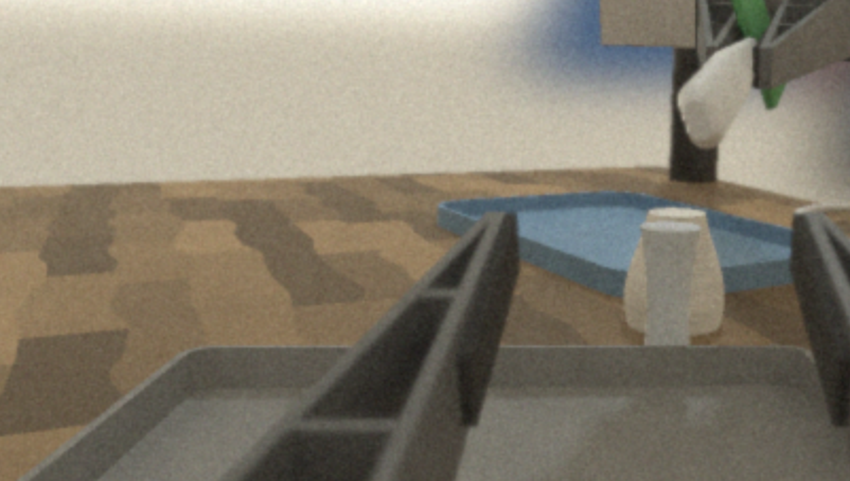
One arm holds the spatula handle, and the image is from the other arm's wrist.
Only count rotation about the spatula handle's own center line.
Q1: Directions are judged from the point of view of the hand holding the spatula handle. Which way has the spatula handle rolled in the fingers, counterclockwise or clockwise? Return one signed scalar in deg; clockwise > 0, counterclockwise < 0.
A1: 19
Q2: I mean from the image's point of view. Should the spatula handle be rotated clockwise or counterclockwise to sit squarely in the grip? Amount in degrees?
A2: 19° clockwise
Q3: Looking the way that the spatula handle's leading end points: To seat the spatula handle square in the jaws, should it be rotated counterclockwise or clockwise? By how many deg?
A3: 19° counterclockwise
